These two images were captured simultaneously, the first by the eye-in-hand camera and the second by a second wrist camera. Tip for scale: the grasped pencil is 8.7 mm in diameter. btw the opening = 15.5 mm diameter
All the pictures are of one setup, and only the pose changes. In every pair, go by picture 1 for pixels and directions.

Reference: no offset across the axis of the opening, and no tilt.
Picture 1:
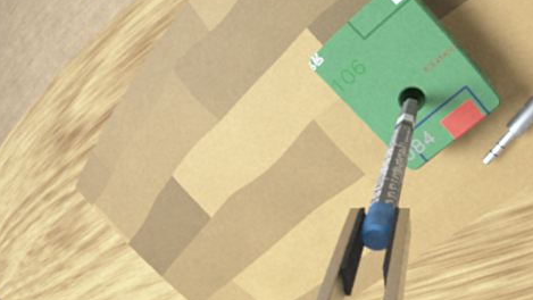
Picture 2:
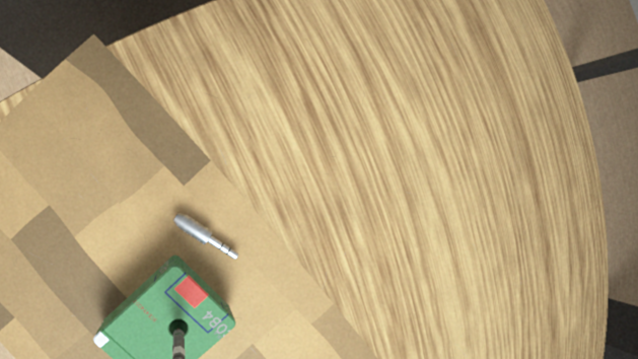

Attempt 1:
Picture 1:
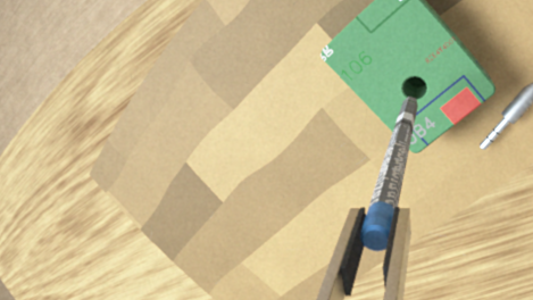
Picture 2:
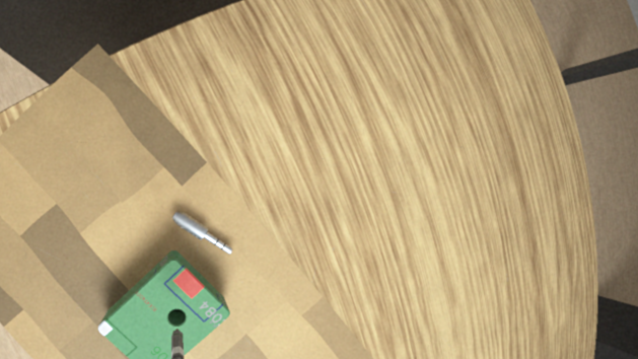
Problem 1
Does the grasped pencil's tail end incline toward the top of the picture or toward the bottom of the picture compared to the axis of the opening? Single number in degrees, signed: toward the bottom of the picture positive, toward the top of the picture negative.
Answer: 0
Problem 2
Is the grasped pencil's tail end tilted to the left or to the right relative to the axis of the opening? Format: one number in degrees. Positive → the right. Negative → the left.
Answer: 0
